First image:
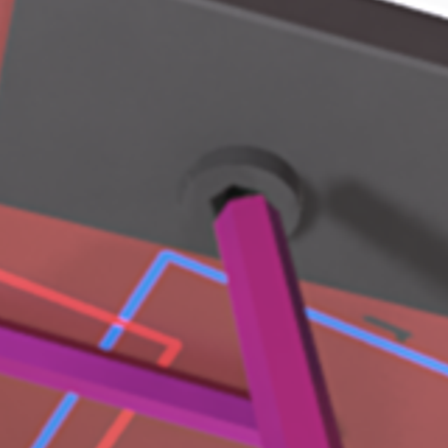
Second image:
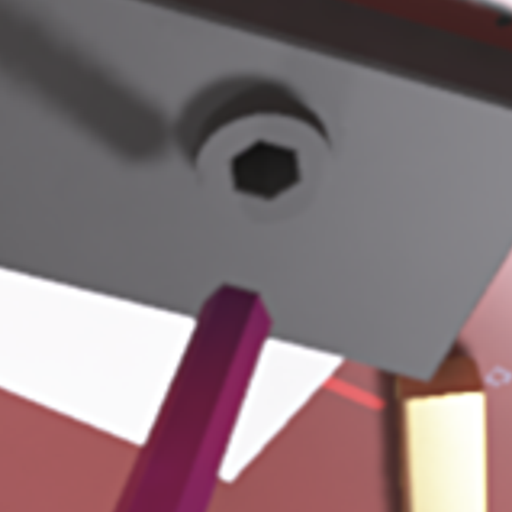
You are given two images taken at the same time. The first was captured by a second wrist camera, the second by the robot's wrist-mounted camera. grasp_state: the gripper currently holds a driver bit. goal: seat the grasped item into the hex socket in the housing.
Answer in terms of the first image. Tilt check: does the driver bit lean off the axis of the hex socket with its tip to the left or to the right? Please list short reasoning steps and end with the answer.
Tip at [246, 214]
20 mm back along its center line: [281, 357]
If it were straight, that would be at [215, 352]
The difference has a component of 65.0 px to the right
At about 9.52 px/mm, that's 65.0 / 9.52 = 6.8 mm
Its back end leans asin(6.8 / 20) = 20° that way, so its tip points to the left
Answer: left

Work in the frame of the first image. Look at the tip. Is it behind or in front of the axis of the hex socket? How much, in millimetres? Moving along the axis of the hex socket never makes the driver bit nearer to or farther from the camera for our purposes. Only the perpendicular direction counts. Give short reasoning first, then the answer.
The first image: tip at [246, 214], hex socket at [240, 208]
The second image: tip at [238, 310], hex socket at [264, 170]
Let g be the gap along the axis, d the offset away from the first image's camera, and s the offset to the right in the first image
s ≈ 0.8 mm
In the first image it looks 0.5 mm out along the axis: 0.71 g + 0.7 d = 0.5
In the second image it looks 14.0 mm out along the axis: 0.65 g - 0.7 d - 0.31 s = 14.0
Solving: g = 10.8 mm, d = -10.3 mm
Answer: in front, 10.3 mm

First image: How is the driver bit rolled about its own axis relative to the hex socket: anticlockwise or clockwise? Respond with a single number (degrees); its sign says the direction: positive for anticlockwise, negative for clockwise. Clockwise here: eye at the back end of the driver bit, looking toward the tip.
16

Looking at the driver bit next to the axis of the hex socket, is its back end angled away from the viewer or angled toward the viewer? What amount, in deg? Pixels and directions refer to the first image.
away, 1 deg
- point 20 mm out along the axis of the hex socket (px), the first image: [212, 331]
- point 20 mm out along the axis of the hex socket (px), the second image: [284, 304]
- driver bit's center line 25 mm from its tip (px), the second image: [172, 480]
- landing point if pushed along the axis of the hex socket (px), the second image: [231, 238]
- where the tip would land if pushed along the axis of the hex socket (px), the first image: [260, 152]
